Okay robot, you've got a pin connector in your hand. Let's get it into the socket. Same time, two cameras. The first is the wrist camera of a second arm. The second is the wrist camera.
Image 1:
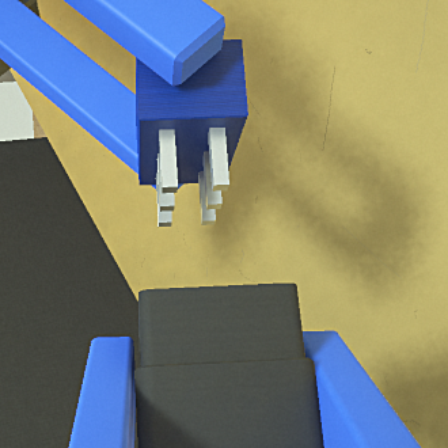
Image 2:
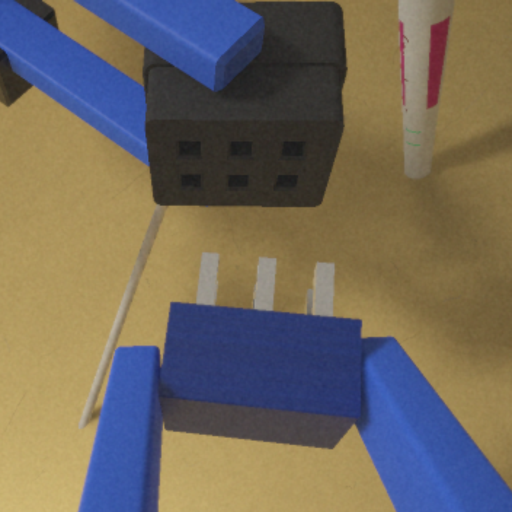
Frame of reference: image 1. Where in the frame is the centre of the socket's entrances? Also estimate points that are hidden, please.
(206, 315)

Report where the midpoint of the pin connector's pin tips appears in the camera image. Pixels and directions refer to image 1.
(190, 207)

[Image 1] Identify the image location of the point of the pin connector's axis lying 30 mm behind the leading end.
(183, 99)

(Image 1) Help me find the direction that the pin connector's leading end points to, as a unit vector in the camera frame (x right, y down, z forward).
[0.05, 0.98, -0.17]

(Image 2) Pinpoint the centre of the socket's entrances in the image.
(240, 167)

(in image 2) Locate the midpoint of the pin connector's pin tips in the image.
(264, 275)

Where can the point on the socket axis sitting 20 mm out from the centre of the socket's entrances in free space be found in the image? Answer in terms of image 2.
(239, 239)

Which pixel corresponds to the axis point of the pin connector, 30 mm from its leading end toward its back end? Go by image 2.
(253, 405)

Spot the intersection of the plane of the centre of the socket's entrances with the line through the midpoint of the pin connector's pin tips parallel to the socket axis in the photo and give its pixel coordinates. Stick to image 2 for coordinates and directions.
(263, 164)

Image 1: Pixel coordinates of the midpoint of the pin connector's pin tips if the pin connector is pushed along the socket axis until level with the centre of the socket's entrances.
(199, 321)

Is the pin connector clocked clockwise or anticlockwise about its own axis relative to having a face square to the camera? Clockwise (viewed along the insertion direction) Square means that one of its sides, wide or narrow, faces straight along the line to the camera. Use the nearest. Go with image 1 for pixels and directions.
anticlockwise

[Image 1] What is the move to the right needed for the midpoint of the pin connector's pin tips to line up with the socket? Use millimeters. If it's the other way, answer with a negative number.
1.9

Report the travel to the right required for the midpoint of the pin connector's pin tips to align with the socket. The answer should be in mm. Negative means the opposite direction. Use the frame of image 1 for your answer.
1.9

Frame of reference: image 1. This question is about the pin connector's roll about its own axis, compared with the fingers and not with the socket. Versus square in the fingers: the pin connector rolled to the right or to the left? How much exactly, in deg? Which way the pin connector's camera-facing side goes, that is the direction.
0.0°

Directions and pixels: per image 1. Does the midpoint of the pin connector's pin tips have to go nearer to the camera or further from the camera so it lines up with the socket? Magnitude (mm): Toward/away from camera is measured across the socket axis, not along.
nearer, 5.3 mm

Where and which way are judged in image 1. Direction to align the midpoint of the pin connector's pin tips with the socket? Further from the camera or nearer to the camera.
nearer

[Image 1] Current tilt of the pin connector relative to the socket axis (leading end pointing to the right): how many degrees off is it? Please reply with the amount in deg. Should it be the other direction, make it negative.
-0.6

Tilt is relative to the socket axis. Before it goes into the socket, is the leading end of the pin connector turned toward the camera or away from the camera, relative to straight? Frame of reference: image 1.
away

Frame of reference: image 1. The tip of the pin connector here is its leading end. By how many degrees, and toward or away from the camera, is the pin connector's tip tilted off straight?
4.6 degrees, away from the camera.
